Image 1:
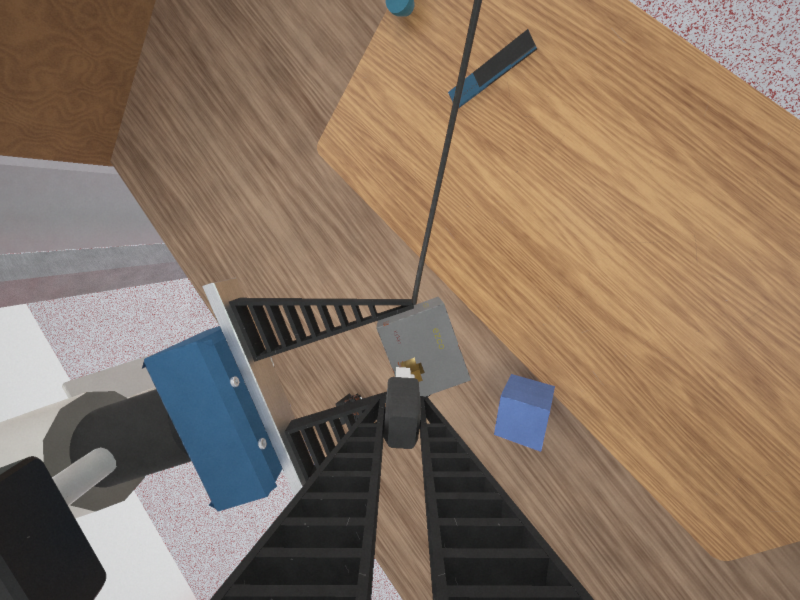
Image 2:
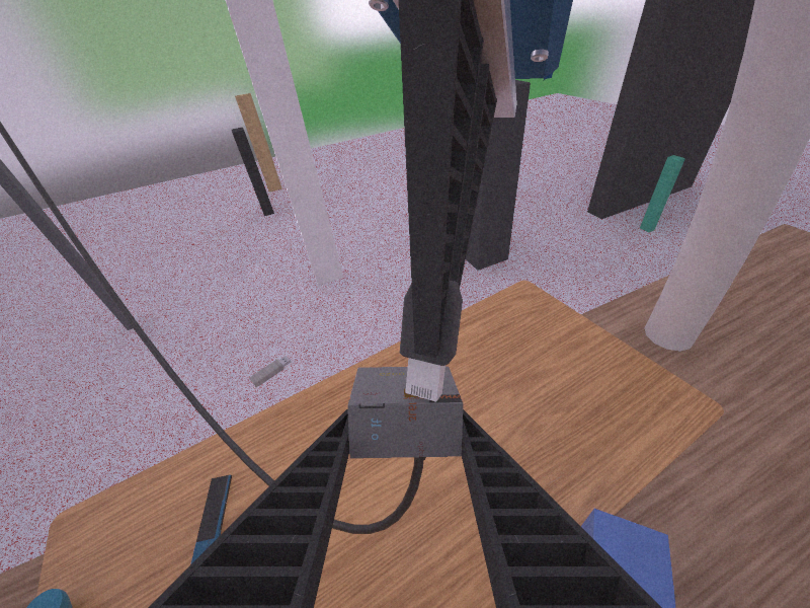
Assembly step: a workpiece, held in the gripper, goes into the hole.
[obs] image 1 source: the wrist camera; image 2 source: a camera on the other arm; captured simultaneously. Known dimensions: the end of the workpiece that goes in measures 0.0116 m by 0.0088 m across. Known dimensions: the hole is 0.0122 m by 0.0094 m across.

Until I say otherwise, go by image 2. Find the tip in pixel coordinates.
(423,393)

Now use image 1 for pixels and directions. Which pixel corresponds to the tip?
(402,378)

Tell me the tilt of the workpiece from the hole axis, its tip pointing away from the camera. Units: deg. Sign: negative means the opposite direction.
-5

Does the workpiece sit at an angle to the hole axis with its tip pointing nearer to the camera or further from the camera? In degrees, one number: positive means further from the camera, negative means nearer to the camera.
-5

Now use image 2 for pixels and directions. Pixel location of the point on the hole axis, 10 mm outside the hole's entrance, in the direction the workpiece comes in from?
(420,367)

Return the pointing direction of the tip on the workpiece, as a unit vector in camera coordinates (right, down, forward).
[-0.08, 0.96, 0.26]

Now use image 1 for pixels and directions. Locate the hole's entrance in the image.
(411,371)

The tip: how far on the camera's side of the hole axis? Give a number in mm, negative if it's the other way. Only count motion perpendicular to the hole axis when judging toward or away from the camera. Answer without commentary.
-2.0

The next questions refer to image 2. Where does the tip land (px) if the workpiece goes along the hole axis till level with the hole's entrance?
(423,399)

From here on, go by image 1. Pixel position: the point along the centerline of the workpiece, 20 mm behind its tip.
(402,401)

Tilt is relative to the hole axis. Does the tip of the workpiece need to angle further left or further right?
Further left

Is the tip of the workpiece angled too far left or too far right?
Too far right

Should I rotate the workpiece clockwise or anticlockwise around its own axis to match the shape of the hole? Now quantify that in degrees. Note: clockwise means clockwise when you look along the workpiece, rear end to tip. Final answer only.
25° anticlockwise

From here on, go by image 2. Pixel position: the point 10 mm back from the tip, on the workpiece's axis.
(426,368)

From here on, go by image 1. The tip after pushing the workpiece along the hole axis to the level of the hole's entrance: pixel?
(402,376)

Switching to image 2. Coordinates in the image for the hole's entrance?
(420,392)

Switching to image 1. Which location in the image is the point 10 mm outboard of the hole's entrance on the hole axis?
(412,379)
